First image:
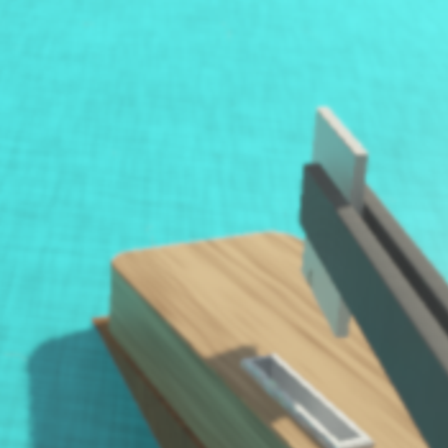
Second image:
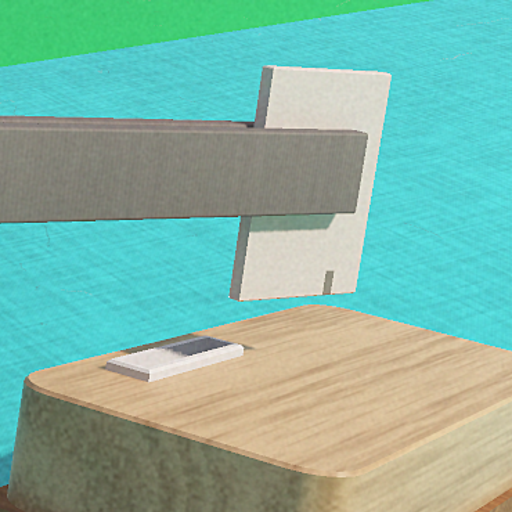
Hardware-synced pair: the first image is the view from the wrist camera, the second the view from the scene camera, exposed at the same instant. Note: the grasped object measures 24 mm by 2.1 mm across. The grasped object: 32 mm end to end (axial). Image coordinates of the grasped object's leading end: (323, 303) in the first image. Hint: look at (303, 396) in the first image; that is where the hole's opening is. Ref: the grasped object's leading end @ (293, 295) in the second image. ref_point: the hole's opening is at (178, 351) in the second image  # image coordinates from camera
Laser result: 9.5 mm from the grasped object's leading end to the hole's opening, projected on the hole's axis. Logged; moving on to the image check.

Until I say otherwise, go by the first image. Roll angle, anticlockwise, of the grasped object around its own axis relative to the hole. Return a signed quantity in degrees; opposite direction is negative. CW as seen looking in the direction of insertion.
-19

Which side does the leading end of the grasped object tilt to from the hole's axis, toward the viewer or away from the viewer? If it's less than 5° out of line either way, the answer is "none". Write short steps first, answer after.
If it were straight, the grasped object would be seen about 65° from end-on
It's seen about 63° from end-on
Its tail end leans 65 - 63 = 2° toward the viewer, so its leading end points away from the viewer
Final answer: none

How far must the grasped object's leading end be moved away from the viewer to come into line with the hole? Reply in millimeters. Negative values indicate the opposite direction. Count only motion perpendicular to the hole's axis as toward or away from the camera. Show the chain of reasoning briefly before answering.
The first image: leading end at (323, 303), hole at (303, 396)
The second image: leading end at (293, 295), hole at (178, 351)
Let g be the gap along the axis, d the offset away from the first image's camera, and s the offset to the right in the first image
s ≈ 1.9 mm
In the first image it looks 16.2 mm out along the axis: 0.86 g + 0.5 d = 16.2
In the second image it looks 14.8 mm across the axis (right is positive): 0.88 d + 0.48 s = 14.8
Solving: g = 9.7 mm, d = 15.8 mm
Final answer: -15.8
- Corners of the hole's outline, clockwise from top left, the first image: (251, 360), (272, 356), (362, 437), (339, 442)
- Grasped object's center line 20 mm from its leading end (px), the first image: (333, 197)
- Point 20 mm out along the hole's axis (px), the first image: (312, 284)
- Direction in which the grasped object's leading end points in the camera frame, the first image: [0.00, 0.94, 0.33]
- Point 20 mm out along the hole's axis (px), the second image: (202, 211)
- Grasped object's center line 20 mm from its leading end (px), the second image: (315, 156)
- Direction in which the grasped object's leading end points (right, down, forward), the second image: [-0.13, 0.95, 0.28]
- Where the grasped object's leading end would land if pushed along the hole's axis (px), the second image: (281, 359)
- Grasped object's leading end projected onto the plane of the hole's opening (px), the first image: (318, 352)
